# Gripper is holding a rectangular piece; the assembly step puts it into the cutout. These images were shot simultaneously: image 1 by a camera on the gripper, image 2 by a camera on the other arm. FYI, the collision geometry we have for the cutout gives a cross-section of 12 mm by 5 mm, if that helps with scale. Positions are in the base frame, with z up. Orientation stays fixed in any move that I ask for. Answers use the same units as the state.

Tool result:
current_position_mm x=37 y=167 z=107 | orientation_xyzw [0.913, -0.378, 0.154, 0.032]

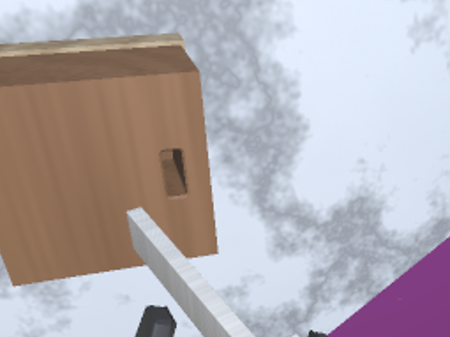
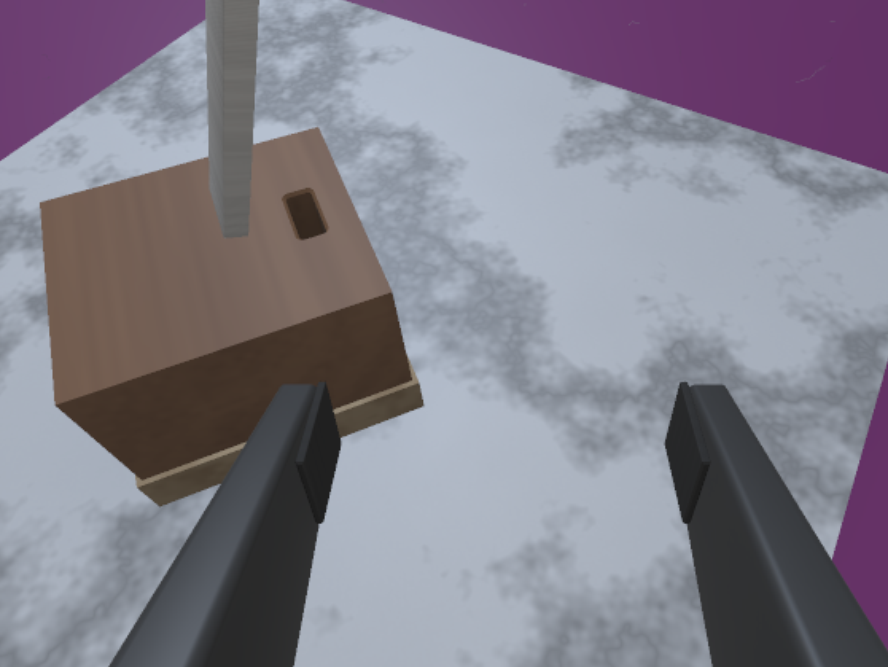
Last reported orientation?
[0.913, -0.378, 0.154, 0.032]
